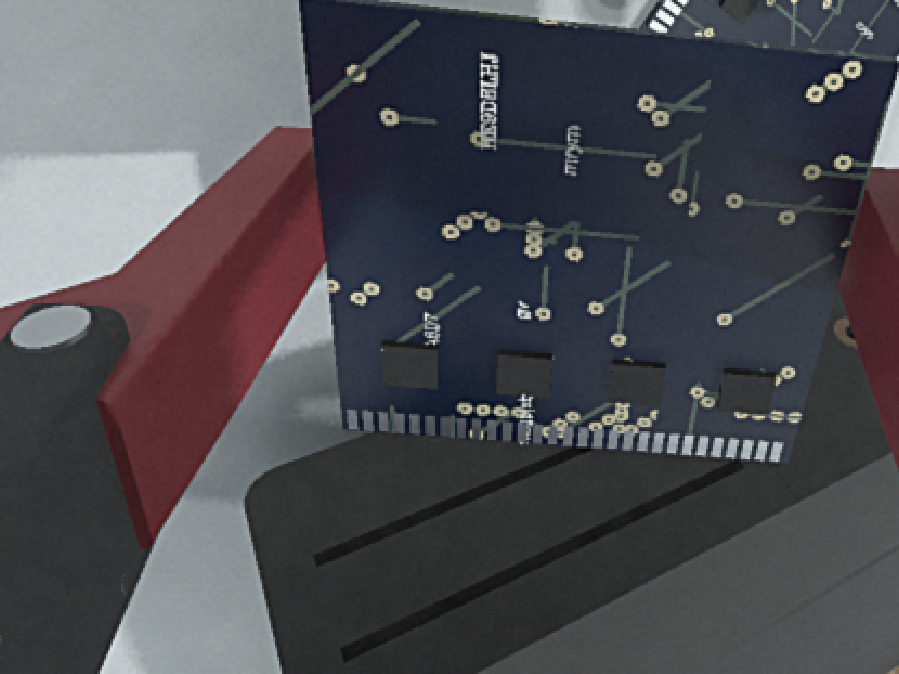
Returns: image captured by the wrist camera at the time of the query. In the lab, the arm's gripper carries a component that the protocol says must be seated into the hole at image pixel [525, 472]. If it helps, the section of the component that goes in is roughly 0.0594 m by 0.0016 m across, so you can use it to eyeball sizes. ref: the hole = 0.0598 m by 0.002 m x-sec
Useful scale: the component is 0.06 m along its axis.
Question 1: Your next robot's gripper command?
Twist the component 32 deg anticlockwise, as seen from its back end. Move the component 6.0 mm to the left and 6.6 mm further from the camera. Then guide it straight in.
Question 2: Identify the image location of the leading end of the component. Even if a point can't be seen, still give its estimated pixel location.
x=569, y=442
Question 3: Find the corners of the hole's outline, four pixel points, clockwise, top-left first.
x=317, y=553, x=686, y=399, x=693, y=407, x=321, y=565
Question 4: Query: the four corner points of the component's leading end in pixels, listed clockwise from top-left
x=354, y=421, x=779, y=453, x=780, y=463, x=350, y=431
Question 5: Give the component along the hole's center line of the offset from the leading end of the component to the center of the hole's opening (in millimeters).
14.1 mm
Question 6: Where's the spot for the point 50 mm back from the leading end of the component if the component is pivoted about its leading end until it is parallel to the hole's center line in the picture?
x=586, y=116
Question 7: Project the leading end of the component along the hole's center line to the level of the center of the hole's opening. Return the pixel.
x=566, y=509
